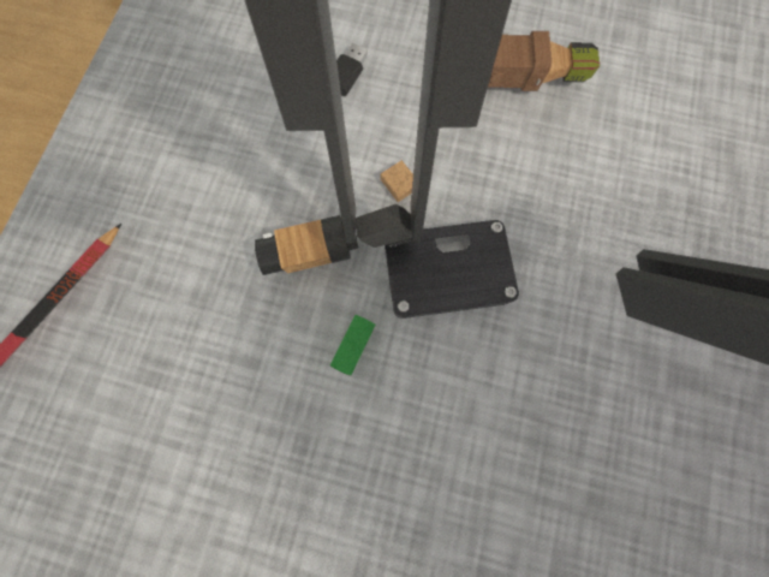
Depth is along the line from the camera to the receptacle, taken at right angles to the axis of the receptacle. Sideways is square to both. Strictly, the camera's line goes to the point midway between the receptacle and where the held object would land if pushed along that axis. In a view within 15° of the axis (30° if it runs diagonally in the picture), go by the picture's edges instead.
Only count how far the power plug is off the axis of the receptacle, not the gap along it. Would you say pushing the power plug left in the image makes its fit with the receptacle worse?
Yes
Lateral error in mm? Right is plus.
-29.2 mm
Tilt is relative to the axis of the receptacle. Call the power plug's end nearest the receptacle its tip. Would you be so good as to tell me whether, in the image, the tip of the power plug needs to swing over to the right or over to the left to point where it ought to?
It needs to swing 22° over to the left.
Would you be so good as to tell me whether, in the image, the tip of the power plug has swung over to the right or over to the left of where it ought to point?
It has swung 22° over to the right.
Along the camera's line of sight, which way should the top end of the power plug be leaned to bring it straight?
Away from the camera
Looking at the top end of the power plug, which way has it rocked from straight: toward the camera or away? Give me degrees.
Toward the camera, 12°
